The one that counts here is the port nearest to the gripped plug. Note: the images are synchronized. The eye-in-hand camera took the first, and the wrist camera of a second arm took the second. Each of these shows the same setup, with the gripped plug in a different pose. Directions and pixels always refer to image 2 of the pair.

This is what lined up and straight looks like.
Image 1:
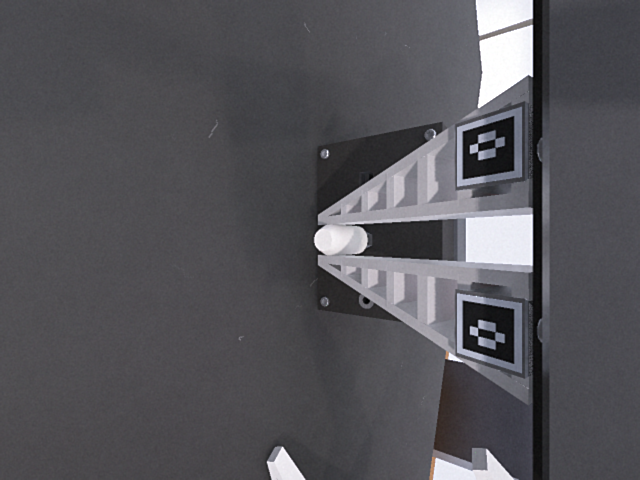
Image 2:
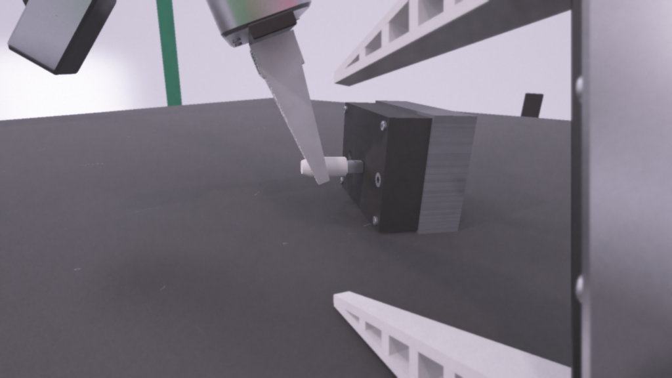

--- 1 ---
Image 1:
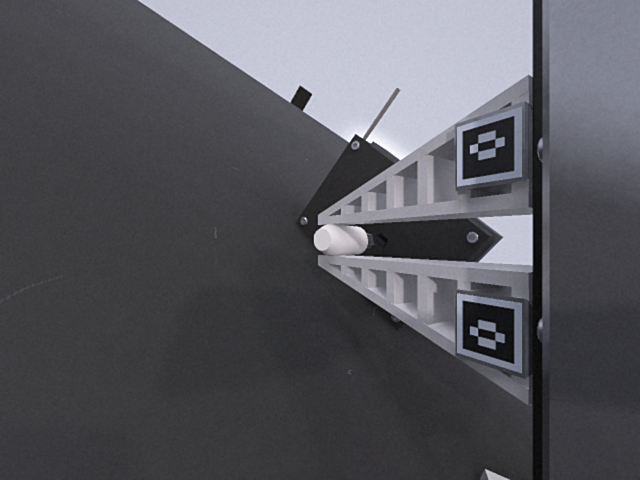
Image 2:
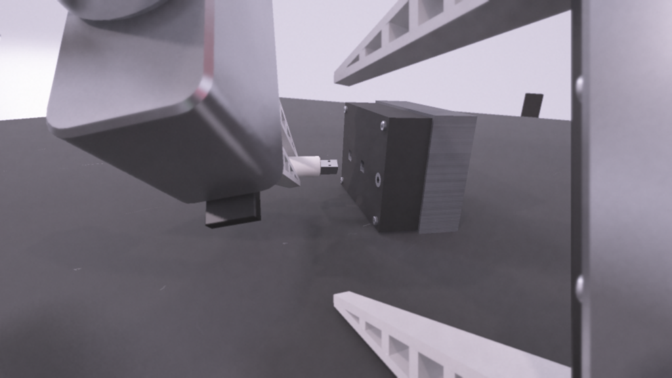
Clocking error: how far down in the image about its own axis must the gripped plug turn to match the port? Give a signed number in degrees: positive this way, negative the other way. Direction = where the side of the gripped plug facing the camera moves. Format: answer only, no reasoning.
-38
